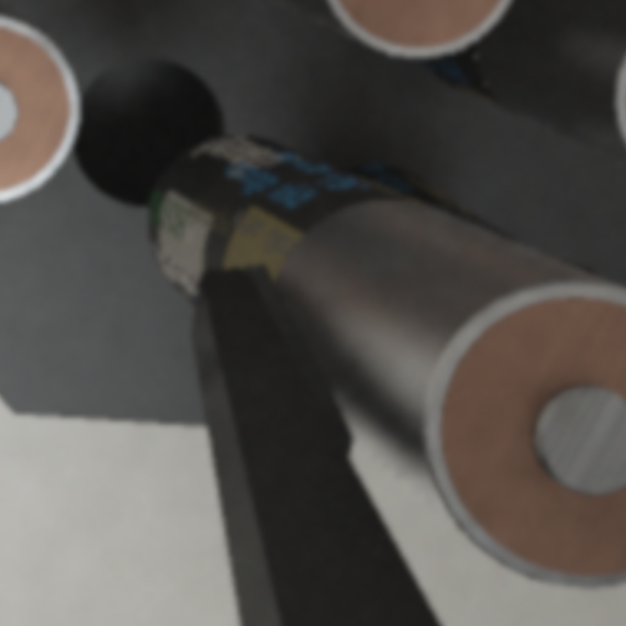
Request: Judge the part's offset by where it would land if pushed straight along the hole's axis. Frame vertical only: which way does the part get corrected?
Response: Toward the top

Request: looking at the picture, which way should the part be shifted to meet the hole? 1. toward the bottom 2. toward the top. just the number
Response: 2

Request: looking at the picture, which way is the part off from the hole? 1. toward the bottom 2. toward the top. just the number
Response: 1

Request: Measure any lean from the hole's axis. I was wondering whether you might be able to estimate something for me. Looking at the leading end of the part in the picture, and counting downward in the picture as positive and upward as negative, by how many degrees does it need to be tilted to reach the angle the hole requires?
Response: -6.5°
